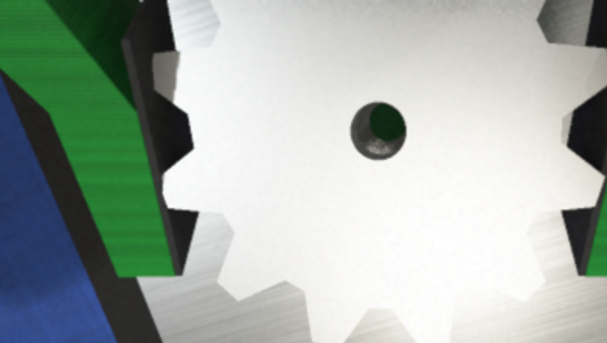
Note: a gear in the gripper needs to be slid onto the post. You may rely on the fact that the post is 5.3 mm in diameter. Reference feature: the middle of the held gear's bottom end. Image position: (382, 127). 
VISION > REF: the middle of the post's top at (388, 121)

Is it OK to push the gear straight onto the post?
Yes. It's lined up and straight, so guide it straight on.
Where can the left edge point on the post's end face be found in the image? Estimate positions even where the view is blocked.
(369, 121)
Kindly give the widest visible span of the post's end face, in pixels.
40 px
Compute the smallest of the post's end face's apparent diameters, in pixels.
38 px
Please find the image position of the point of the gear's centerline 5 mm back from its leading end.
(380, 129)
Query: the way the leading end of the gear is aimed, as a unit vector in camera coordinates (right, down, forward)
[0.04, -0.33, 0.94]
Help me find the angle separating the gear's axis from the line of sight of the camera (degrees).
3.3°
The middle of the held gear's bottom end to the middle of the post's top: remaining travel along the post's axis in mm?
Hard to tell when looking along the axis: roughly 14 to 26 mm. A look from the side would settle it.
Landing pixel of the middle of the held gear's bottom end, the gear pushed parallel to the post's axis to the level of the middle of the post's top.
(388, 120)
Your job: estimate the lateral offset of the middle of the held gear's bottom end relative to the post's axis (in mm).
0.1 mm
